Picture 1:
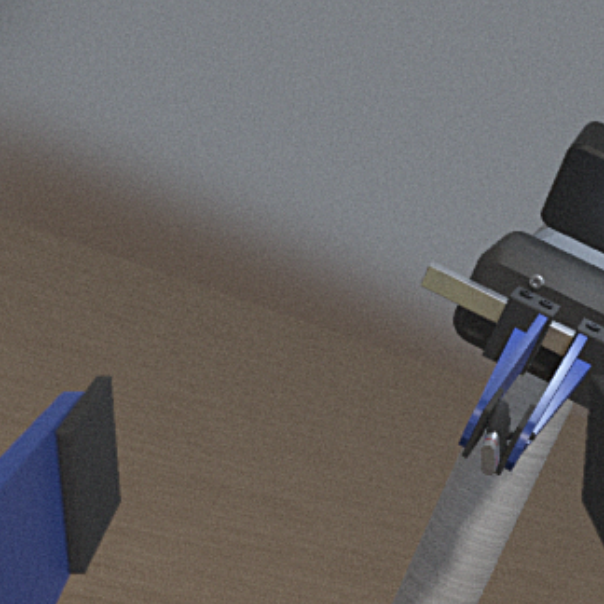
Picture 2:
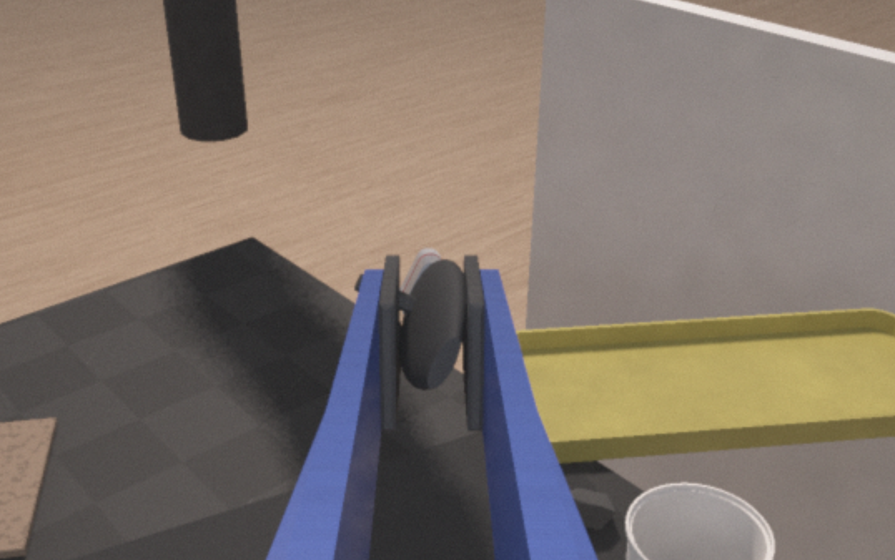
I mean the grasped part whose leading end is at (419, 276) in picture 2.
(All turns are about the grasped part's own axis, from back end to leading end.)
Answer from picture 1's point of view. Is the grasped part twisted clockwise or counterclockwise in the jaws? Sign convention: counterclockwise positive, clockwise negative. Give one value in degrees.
+26

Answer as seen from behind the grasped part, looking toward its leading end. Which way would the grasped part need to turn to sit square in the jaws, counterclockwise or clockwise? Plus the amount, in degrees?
26° counterclockwise
